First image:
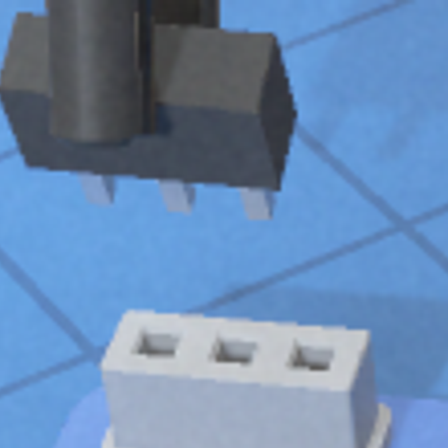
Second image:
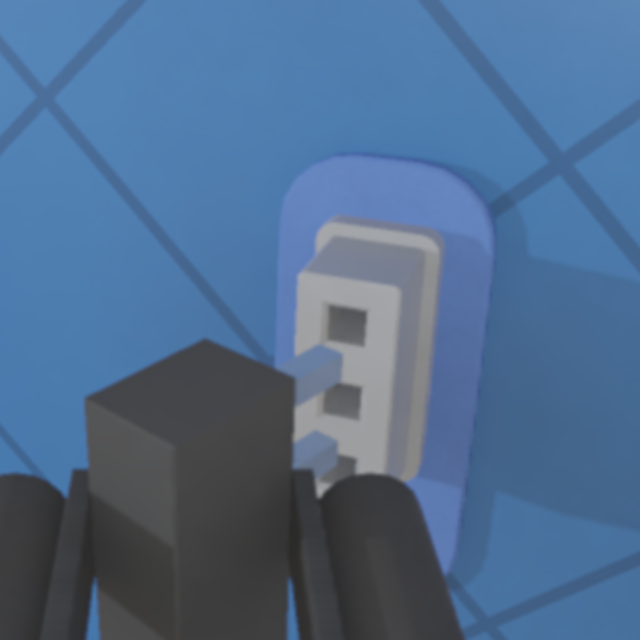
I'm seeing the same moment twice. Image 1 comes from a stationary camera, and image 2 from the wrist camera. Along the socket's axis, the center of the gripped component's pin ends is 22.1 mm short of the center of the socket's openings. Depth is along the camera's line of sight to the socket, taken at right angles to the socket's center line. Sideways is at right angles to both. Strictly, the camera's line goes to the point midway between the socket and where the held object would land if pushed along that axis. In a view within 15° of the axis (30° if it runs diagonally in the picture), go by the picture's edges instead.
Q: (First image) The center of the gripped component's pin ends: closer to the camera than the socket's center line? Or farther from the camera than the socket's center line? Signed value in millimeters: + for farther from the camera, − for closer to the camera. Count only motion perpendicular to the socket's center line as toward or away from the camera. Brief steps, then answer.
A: The first image: leading end at (181, 202), socket at (235, 348)
The second image: leading end at (326, 447), socket at (340, 402)
Let g be the gap along the axis, d the offset away from the first image's camera, and s the offset to the right in the first image
s ≈ -4.8 mm
In the first image it looks 21.5 mm out along the axis: 0.81 g + 0.59 d = 21.5
In the second image it looks 5.6 mm out along the axis: 0.55 g - 0.57 d + 0.61 s = 5.6
Solving: g = 22.0 mm, d = 6.3 mm
Answer: 6.3

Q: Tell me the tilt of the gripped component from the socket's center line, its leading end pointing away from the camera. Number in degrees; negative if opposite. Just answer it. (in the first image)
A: 20

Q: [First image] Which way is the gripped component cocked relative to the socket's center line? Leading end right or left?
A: right

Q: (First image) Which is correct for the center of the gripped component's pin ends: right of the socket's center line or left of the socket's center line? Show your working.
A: Leading end at (181, 202), socket at (235, 348)
Gap along the axis ≈ 22.1 mm
Pushed straight in, it lands at (200, 327)
Its miss has a component of 31.8 px left
Scale that way ≈ 6.66 px/mm
Offset = 31.8 / 6.66 = 4.8 mm
Answer: left
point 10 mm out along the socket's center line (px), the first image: (227, 292)
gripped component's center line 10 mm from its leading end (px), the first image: (168, 160)
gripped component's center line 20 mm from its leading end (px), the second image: (214, 520)
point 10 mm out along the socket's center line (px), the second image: (319, 437)
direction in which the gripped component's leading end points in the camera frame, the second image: [0.70, -0.32, 0.64]
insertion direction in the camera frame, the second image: [0.40, -0.39, 0.83]
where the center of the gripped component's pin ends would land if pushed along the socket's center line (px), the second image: (373, 368)
